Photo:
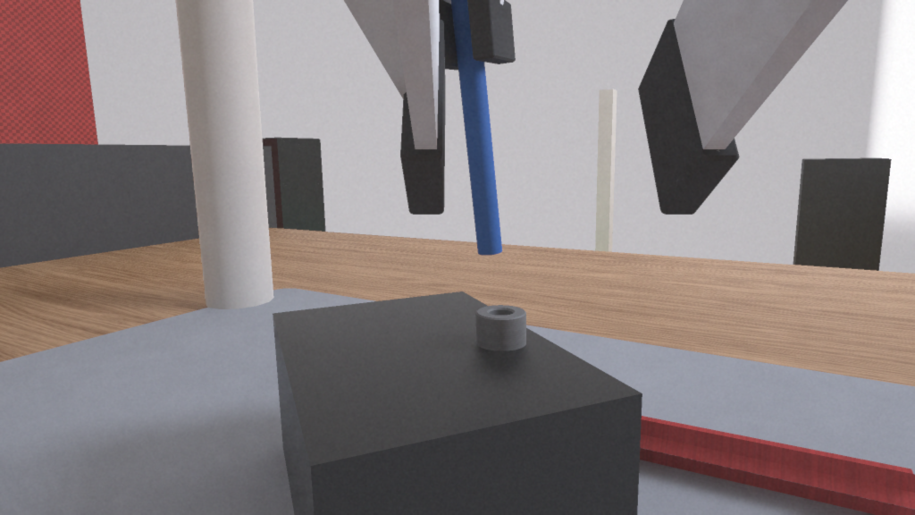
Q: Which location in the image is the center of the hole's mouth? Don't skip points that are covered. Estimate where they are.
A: x=500, y=311

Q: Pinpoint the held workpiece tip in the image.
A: x=490, y=251

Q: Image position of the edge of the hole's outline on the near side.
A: x=501, y=314

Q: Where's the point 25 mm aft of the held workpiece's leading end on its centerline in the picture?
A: x=480, y=157

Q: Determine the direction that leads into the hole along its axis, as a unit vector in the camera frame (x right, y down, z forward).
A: [0.02, 0.99, 0.17]

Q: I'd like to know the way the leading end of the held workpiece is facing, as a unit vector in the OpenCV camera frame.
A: [0.11, 0.96, 0.25]

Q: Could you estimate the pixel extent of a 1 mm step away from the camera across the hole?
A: 1.0

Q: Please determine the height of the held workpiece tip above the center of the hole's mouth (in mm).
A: 18

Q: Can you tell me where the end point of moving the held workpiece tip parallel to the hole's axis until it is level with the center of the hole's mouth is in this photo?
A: x=490, y=315

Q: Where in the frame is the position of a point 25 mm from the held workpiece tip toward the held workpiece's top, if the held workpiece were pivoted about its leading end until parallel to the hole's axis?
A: x=489, y=156

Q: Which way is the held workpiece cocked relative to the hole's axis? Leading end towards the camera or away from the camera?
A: away

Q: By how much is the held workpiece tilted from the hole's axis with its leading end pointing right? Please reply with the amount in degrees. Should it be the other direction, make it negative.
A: 5

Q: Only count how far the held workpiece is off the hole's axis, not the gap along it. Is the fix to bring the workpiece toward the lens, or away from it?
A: Away from the lens, 4 mm.

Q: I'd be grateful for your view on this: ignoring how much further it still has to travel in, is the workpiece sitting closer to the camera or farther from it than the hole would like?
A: closer
